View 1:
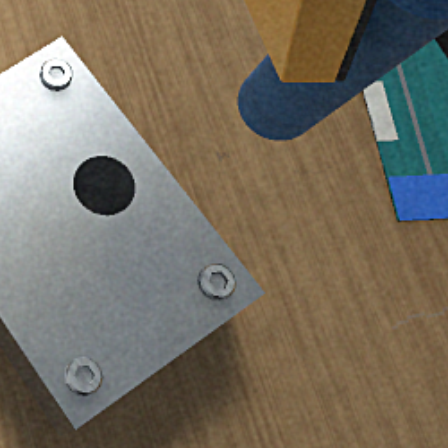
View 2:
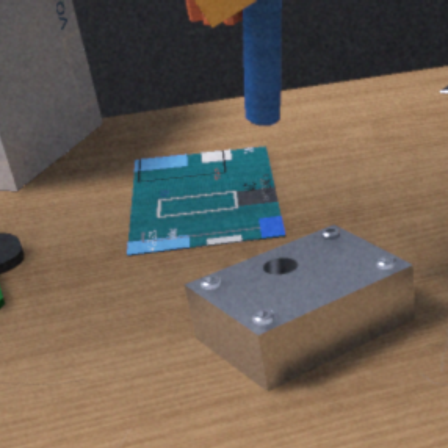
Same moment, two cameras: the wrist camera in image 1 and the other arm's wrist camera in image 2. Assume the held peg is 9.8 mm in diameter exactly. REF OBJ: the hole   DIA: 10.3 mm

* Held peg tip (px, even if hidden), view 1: [274, 105]
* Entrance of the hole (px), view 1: [104, 185]
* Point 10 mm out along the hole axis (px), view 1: [115, 166]
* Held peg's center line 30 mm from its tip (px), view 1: [352, 35]
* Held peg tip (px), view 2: [262, 120]
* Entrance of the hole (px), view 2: [280, 266]
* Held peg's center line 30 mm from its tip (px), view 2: [262, 8]
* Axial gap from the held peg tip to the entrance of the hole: 37.4 mm
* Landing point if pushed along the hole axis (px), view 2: [280, 241]
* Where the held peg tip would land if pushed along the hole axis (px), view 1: [199, 187]
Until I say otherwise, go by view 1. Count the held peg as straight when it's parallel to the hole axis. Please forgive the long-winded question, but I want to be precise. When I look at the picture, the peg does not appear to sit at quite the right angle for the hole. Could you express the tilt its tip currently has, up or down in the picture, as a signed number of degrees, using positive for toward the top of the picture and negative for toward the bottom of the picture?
+7°
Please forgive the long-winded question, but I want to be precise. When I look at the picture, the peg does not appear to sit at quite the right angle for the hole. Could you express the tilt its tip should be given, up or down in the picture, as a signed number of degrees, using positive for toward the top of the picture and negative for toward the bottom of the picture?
-7°
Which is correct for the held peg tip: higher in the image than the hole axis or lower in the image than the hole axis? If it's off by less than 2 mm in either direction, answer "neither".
neither
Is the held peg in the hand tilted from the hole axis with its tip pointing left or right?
Right
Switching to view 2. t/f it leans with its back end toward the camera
true
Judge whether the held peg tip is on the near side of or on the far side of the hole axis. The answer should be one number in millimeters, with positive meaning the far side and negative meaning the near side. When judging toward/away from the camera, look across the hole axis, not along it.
15.6
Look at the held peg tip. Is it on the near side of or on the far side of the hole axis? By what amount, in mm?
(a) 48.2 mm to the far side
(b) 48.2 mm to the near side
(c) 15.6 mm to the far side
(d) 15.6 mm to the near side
c
